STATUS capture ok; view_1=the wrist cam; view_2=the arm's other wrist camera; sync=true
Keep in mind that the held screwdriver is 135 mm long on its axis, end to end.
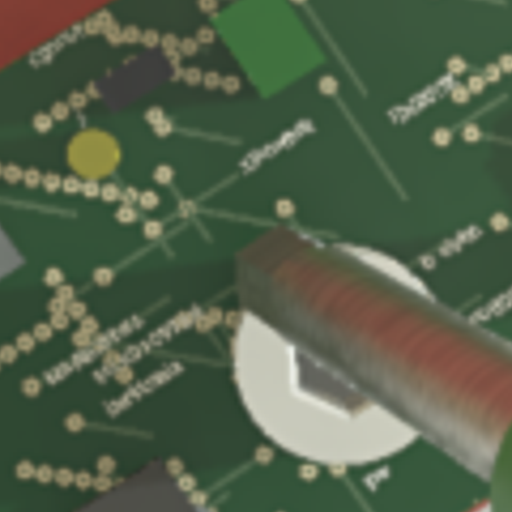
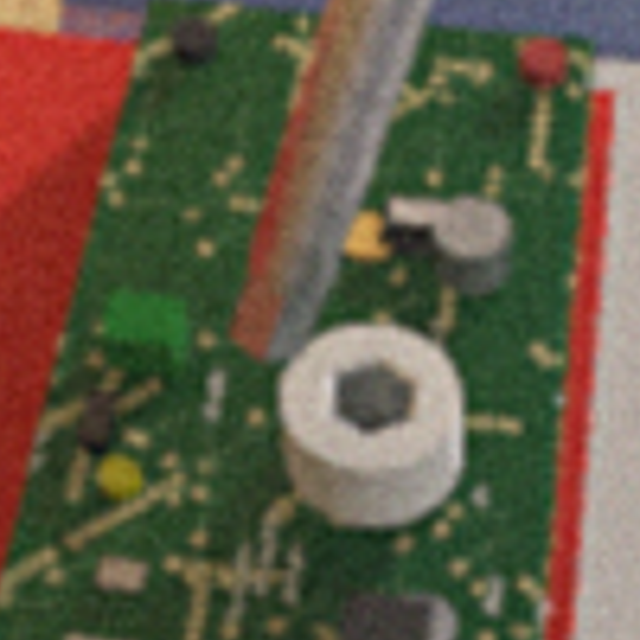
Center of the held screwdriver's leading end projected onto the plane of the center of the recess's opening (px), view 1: (277, 265)
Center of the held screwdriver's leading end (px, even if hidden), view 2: (269, 334)
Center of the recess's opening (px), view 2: (370, 396)

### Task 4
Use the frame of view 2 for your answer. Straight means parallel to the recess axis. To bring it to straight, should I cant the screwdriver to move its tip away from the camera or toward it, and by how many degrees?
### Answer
Tip away from the camera, 6°

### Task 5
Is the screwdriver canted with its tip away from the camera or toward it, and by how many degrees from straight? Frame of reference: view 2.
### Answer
Tip toward the camera, 6°
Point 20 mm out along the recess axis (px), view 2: (364, 275)
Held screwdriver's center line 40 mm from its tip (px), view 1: (463, 388)
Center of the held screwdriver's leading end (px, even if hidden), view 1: (280, 274)
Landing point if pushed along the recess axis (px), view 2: (274, 386)

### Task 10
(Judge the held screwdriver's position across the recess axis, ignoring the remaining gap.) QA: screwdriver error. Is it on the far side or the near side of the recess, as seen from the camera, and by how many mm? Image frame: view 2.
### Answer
Far side, 1.7 mm

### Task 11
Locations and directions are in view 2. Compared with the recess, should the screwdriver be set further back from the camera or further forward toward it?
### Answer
Further forward

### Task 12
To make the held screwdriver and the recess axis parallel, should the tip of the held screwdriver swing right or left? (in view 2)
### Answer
Right

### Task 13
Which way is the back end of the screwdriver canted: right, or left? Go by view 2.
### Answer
It's canted right.
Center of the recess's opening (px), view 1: (345, 359)

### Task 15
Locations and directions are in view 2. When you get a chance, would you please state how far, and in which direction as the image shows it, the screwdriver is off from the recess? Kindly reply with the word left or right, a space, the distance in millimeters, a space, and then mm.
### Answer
left 9.1 mm

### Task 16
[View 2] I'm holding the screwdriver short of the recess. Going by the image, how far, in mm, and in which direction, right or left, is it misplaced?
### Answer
9.1 mm, left

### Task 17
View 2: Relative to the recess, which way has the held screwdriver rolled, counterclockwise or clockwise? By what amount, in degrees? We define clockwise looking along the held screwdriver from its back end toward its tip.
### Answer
0°
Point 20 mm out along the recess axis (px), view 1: (359, 387)

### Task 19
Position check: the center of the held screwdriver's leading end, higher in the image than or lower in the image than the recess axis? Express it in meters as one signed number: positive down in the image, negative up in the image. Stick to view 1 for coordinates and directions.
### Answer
-0.0077

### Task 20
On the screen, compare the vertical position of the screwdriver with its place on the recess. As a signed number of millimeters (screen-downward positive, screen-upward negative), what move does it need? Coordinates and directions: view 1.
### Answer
+7.7 mm
